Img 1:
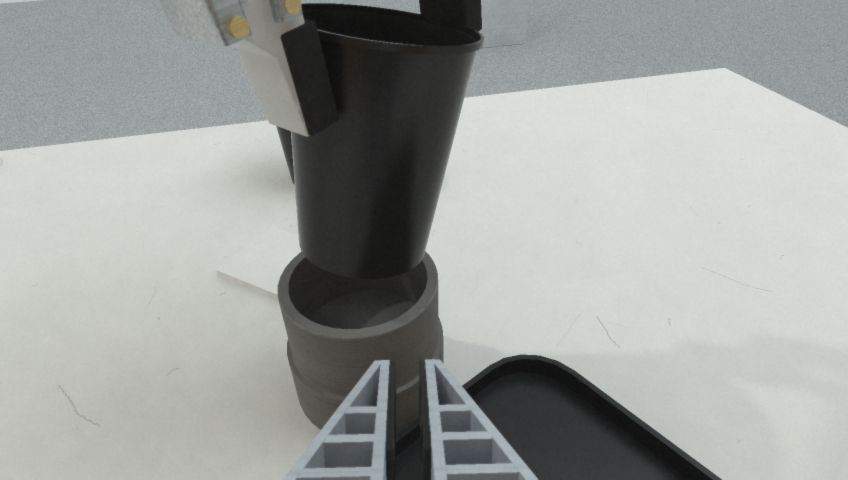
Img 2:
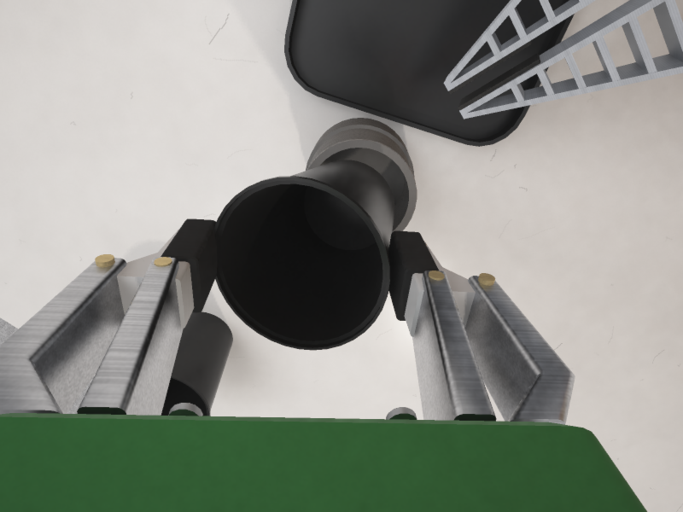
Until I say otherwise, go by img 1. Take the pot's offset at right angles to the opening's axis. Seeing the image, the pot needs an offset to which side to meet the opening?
The left
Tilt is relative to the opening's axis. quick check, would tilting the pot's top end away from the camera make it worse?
yes
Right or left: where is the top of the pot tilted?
right
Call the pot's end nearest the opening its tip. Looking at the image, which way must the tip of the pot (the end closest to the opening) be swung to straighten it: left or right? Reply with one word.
right
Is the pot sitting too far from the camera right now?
Yes
